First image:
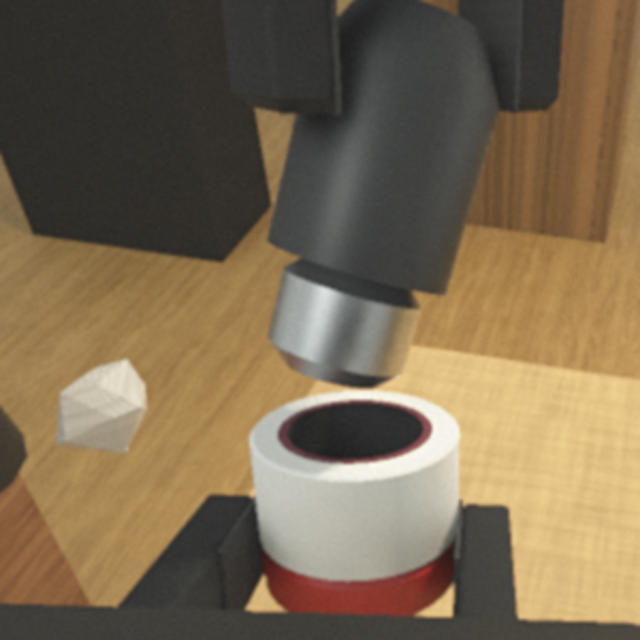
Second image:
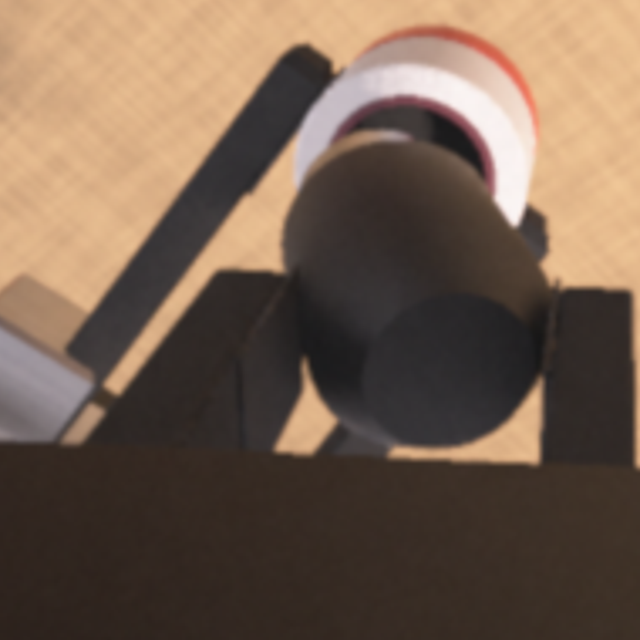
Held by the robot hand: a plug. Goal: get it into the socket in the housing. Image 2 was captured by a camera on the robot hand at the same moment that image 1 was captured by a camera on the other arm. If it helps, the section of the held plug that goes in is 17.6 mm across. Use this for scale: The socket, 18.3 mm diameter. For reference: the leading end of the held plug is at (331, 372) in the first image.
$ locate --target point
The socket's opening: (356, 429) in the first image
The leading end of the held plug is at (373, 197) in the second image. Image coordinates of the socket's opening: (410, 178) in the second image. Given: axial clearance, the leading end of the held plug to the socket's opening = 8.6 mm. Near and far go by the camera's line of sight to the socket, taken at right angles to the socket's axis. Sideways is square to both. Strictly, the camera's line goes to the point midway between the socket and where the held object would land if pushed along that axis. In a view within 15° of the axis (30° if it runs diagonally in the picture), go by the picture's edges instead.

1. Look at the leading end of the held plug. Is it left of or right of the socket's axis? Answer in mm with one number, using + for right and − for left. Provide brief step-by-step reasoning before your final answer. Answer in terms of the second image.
Leading end at (373, 197), socket at (410, 178)
Gap along the axis ≈ 8.6 mm
Pushed straight in, it lands at (386, 173)
Its miss has a component of 23.6 px left
Scale that way ≈ 8.5 px/mm
Offset = 23.6 / 8.5 = 2.8 mm
Answer: -2.8

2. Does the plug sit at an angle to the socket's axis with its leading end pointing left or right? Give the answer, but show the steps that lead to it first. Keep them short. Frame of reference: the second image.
Leading end at (373, 197)
30 mm back along its center line: (421, 305)
If it were straight, that would be at (313, 306)
The difference has a component of 96.0 px right
At about 10.96 px/mm, that's 96.0 / 10.96 = 8.8 mm
Its rear end leans asin(8.8 / 30) = 17° that way, so its leading end points left
Answer: Left
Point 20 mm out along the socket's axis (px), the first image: (349, 284)
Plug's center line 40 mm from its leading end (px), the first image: (415, 50)
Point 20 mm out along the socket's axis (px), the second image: (381, 238)
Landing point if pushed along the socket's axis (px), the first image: (335, 433)
